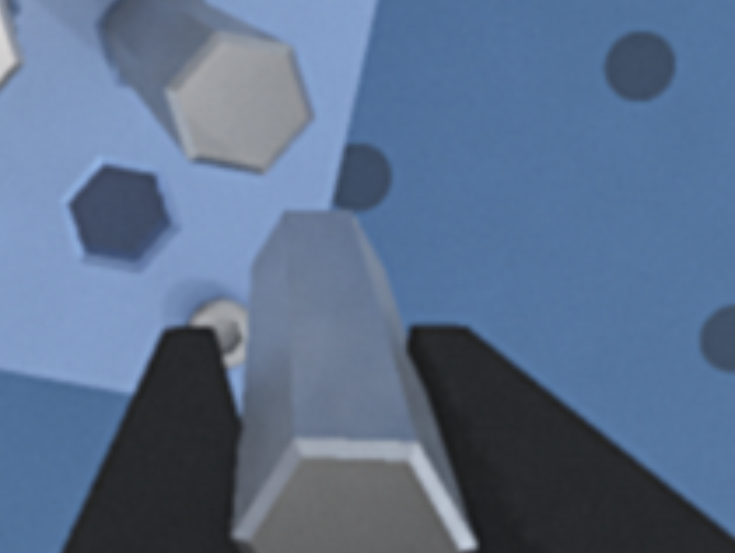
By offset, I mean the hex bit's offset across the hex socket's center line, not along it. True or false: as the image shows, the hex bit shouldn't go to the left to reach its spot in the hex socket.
False

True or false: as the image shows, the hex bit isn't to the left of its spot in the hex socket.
True

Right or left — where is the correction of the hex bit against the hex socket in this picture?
Left

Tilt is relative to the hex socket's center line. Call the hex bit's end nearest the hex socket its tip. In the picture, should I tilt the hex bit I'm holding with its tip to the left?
Yes

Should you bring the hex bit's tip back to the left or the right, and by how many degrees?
The left, 9°

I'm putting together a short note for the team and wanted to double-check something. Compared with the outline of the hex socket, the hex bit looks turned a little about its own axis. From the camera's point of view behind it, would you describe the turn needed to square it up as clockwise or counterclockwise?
Clockwise

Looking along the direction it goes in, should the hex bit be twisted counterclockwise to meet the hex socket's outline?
No.

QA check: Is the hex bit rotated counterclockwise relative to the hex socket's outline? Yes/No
Yes

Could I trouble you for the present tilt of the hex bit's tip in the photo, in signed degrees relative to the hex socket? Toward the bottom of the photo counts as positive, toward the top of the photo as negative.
+2°

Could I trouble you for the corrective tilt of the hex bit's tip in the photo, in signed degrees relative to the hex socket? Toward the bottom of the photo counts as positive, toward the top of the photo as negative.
-2°

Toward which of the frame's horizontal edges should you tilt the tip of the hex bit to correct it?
Toward the top edge

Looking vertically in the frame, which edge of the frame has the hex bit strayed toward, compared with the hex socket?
The top edge

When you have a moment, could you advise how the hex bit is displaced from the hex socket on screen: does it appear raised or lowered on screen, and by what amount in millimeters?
Raised, 2 mm

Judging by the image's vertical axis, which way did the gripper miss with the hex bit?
Up
